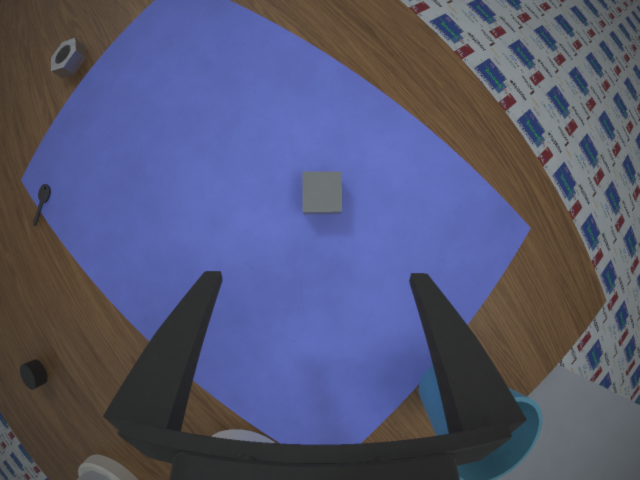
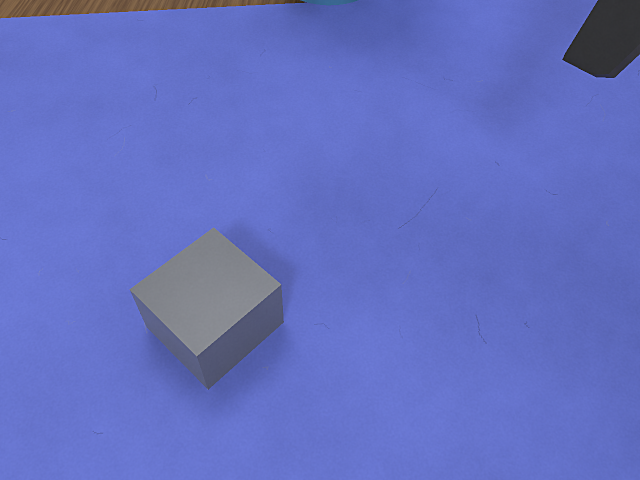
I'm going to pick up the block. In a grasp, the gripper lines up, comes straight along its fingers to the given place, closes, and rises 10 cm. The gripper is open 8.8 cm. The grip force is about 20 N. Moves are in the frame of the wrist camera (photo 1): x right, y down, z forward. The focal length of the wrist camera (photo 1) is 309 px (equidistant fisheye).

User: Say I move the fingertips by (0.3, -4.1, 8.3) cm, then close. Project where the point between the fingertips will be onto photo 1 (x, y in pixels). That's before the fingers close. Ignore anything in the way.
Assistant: (321, 206)

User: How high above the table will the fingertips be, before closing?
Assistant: 0.6 cm

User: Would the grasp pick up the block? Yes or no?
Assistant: Yes
